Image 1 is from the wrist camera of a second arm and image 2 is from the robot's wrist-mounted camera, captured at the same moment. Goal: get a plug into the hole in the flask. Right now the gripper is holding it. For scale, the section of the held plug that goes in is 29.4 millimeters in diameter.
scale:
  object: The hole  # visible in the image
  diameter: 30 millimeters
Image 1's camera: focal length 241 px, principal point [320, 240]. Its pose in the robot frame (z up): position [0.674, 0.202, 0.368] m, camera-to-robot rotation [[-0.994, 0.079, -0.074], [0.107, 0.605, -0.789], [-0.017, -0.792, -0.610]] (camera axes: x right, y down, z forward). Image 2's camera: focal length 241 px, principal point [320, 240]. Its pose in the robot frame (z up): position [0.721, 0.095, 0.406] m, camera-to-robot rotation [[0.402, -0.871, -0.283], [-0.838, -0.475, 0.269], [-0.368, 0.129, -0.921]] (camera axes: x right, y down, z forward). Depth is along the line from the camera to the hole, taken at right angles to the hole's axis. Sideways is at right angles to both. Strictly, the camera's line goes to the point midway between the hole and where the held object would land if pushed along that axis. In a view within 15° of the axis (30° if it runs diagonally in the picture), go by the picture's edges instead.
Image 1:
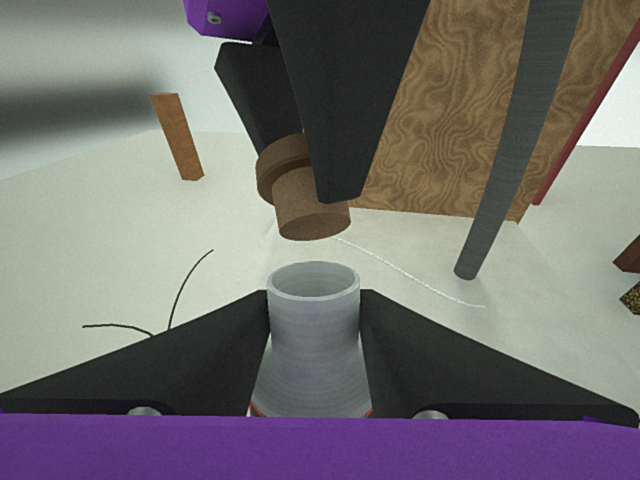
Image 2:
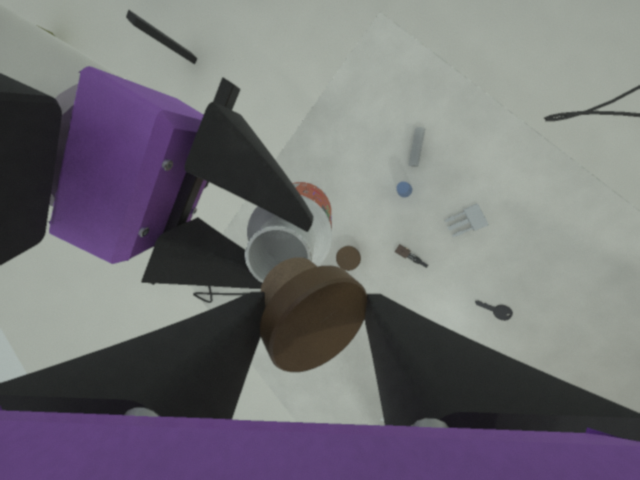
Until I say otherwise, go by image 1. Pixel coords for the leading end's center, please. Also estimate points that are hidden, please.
[315, 228]
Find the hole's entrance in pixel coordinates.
[313, 276]
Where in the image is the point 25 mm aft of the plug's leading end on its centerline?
[306, 173]
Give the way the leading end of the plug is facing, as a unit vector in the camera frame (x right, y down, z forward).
[0.16, 0.94, -0.31]
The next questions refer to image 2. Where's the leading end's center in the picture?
[291, 285]
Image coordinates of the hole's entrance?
[278, 258]
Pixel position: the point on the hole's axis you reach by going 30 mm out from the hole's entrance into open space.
[262, 290]
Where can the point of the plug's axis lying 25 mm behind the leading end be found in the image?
[320, 322]
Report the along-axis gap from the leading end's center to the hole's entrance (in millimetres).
15 mm
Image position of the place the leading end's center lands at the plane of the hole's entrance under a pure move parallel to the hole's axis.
[295, 269]
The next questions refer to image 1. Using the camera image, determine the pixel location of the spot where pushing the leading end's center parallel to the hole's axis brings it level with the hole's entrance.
[316, 266]
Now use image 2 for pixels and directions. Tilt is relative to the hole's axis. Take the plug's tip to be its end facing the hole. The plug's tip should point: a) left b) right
b
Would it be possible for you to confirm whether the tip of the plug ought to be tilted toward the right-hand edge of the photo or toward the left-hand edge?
It ought to be tilted toward the right-hand edge.
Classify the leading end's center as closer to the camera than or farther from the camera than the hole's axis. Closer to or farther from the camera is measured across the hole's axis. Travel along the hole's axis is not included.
farther
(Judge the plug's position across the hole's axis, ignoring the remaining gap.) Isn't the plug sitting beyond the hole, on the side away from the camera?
Yes
